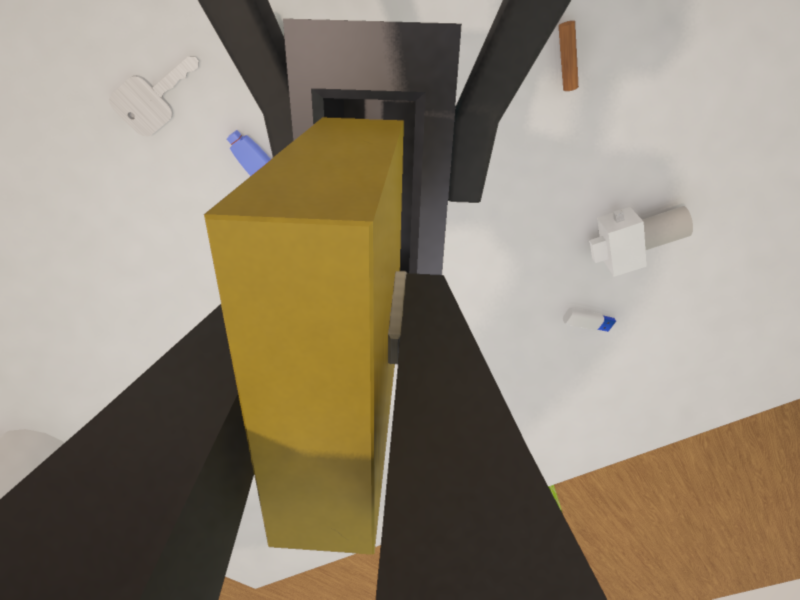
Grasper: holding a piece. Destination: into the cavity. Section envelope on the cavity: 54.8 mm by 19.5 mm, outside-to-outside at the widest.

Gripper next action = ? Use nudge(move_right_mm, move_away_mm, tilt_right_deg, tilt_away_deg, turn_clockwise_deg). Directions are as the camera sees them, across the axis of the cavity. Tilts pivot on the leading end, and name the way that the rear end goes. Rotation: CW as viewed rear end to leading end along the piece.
nudge(-0.1, -0.3, 0, 0, 0)
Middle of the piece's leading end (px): (364, 241)
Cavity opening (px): (369, 226)
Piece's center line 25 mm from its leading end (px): (347, 297)
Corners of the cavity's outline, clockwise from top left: (321, 99), (415, 102), (406, 325), (333, 322)
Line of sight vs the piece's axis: 24°
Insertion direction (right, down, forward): [0.06, -0.50, 0.86]
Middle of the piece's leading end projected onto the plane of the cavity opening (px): (369, 227)
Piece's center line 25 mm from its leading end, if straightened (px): (347, 297)
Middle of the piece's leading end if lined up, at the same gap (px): (364, 239)
